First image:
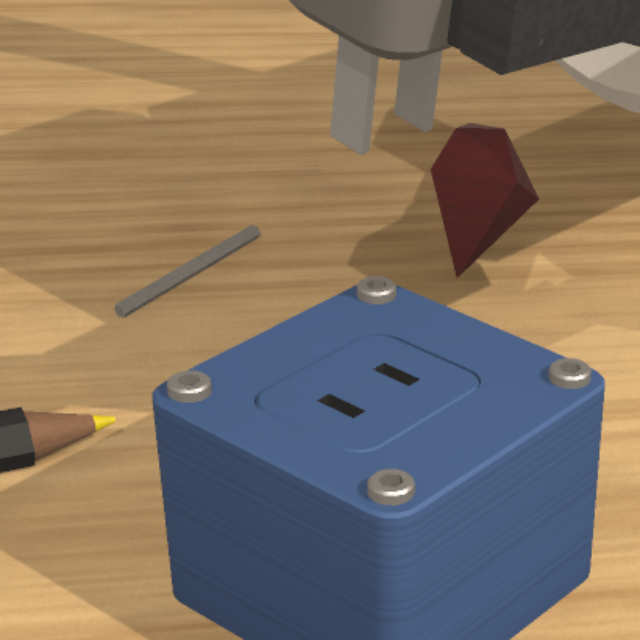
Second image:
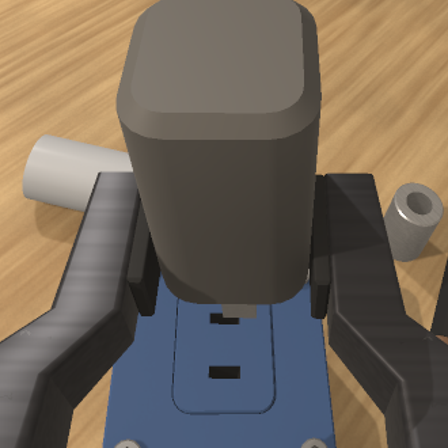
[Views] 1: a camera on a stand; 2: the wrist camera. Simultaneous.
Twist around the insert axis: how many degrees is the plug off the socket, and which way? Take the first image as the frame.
3°, clockwise
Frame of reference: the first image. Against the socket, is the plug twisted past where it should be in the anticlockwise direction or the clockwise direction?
clockwise
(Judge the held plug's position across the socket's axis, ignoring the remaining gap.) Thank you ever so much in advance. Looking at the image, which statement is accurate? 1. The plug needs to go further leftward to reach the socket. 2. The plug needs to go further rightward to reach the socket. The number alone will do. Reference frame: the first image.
1
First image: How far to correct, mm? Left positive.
2.4 mm
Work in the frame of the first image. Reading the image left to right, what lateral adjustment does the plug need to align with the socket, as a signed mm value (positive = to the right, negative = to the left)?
-2.4 mm
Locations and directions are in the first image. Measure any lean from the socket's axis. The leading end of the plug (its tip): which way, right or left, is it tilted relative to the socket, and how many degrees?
Left, 6°
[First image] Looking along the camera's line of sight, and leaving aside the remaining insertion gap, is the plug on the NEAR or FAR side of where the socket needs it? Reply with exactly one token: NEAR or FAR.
FAR
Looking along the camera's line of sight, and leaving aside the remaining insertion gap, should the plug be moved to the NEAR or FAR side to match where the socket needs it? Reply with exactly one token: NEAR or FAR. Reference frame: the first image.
NEAR
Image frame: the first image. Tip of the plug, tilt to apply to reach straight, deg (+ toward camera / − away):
5°
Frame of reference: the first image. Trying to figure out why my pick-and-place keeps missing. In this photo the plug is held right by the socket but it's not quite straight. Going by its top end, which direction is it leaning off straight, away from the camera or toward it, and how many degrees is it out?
Toward the camera, 5°
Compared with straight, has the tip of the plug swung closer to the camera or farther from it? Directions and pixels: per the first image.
farther
